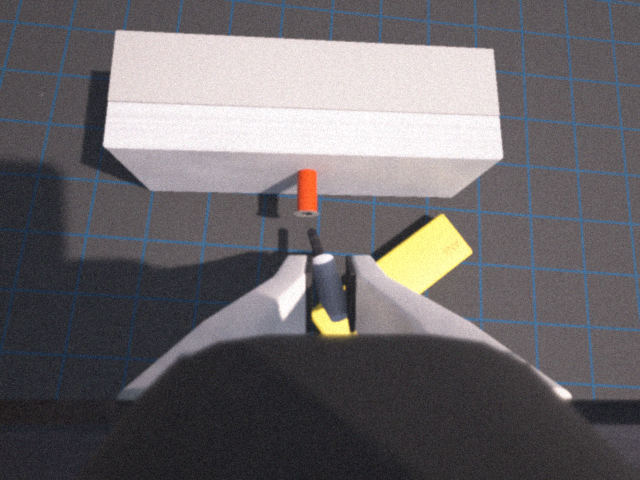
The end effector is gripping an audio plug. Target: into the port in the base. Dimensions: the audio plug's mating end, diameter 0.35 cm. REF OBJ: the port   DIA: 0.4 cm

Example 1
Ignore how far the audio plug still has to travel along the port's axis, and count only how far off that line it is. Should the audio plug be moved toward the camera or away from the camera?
toward the camera
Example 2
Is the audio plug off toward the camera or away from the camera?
away from the camera
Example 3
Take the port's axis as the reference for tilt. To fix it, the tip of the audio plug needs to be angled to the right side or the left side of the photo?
It needs to be angled to the right side.
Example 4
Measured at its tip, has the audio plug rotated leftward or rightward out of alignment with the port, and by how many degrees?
Leftward, 14°
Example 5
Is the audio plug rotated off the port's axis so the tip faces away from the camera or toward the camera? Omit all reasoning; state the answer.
away
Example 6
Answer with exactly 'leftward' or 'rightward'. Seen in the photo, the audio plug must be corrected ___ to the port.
leftward
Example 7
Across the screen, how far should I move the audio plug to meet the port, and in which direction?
1.6 mm to the left
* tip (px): (311, 230)
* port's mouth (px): (306, 213)
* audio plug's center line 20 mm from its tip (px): (326, 276)
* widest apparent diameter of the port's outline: 11 px
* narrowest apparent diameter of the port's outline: 3 px
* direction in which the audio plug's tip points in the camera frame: [-0.26, -0.79, 0.56]
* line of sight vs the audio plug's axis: 54 degrees
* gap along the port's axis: 4.2 mm
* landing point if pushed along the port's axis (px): (311, 219)
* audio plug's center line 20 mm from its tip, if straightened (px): (311, 285)
